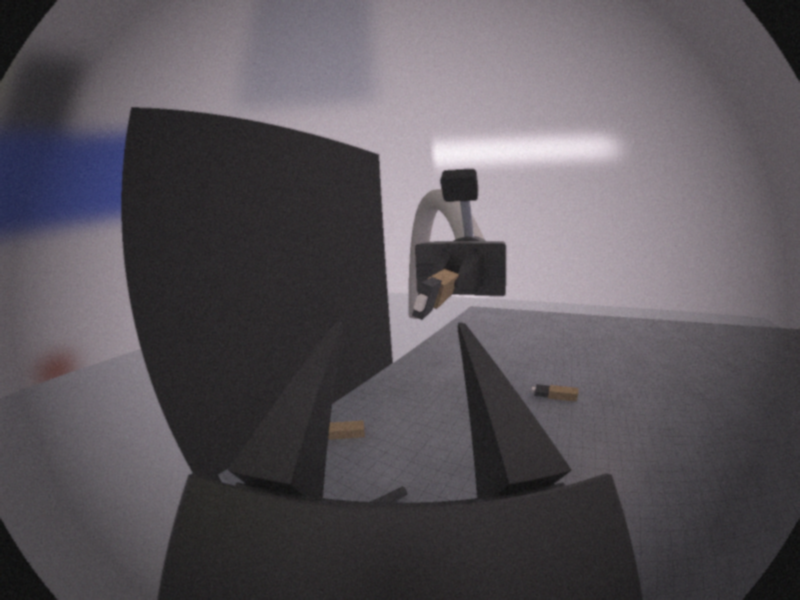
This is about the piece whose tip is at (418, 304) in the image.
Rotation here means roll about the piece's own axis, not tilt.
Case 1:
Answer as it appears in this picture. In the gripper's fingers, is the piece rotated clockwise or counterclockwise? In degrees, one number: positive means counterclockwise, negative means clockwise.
-18.9
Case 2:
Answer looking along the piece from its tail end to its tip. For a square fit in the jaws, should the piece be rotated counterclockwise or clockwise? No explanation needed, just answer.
Clockwise
